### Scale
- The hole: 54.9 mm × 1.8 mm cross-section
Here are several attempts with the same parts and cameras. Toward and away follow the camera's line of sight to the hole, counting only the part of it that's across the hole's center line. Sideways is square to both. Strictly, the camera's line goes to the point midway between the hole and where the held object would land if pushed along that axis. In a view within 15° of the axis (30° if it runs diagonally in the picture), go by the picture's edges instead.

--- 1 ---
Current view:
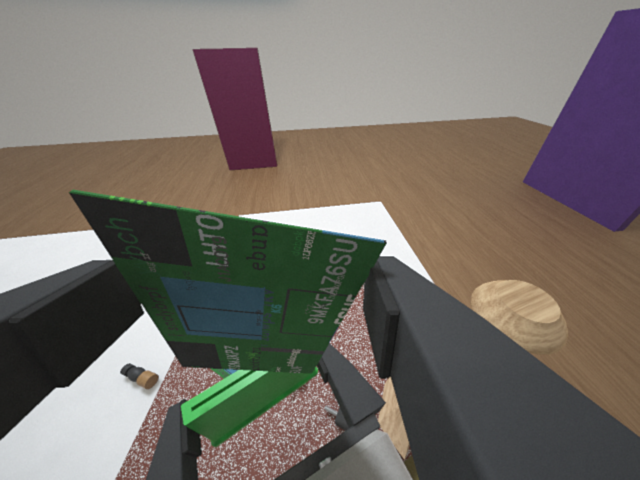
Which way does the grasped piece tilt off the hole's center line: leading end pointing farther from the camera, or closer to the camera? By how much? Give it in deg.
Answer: farther, 13°
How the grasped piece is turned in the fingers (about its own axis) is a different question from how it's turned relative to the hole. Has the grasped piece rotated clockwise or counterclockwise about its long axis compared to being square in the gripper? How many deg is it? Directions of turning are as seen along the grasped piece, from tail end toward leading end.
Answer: 0°
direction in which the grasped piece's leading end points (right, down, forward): [-0.23, 0.69, 0.69]

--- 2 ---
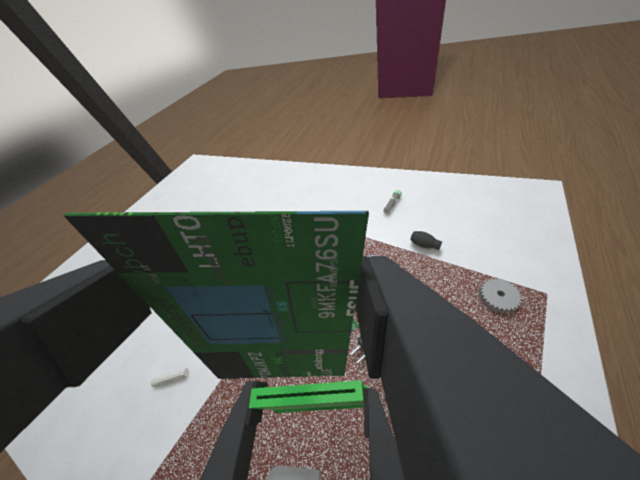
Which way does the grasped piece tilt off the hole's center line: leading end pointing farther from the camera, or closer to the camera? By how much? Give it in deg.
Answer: farther, 8°
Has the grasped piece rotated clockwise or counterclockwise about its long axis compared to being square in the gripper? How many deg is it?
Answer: 0°
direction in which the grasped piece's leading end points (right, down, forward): [-0.01, 0.74, 0.68]

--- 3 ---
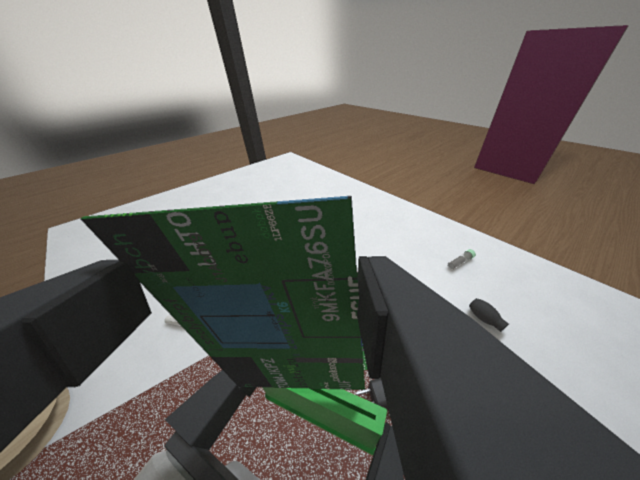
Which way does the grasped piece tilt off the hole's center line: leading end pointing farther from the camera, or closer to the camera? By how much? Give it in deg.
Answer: closer, 4°
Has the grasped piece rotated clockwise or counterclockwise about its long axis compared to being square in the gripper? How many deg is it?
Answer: clockwise, 5°
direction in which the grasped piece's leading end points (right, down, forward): [0.12, 0.78, 0.62]
